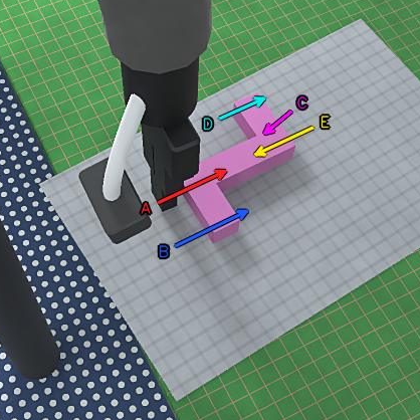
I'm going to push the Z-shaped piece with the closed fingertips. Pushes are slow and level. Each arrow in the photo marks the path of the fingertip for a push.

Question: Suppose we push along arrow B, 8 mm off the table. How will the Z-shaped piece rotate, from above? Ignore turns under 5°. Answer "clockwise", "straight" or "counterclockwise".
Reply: counterclockwise
